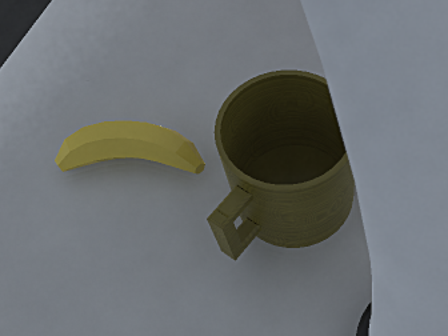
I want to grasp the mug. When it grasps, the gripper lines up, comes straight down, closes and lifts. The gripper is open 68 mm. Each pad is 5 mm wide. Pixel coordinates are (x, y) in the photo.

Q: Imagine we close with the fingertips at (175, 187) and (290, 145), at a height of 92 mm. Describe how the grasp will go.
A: The fingers miss it, and close on air.
